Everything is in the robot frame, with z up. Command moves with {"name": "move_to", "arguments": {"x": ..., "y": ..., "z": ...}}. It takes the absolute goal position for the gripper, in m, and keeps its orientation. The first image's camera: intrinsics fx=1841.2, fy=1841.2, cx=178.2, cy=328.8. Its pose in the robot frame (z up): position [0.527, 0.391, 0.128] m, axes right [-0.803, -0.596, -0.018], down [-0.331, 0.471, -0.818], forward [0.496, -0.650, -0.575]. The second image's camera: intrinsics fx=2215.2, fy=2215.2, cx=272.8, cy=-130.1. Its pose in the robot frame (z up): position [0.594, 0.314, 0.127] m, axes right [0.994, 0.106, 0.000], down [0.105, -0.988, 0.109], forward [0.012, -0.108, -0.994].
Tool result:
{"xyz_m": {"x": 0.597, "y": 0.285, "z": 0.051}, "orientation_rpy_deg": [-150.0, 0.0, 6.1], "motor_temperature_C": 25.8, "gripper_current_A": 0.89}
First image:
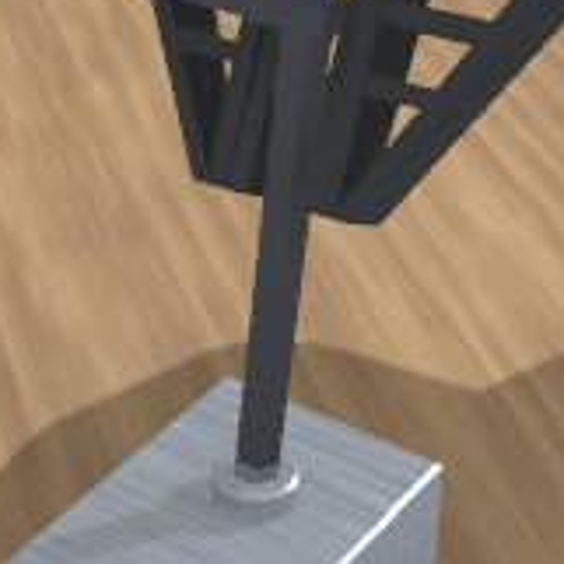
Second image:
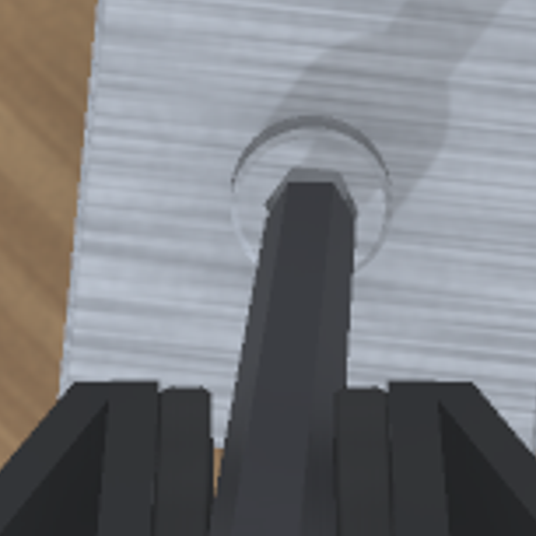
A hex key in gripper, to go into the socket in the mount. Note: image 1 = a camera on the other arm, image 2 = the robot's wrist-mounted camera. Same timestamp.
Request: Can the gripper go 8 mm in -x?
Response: {"name": "move_to", "arguments": {"x": 0.589, "y": 0.285, "z": 0.051}}
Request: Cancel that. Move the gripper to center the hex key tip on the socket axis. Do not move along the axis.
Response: {"name": "move_to", "arguments": {"x": 0.597, "y": 0.285, "z": 0.051}}
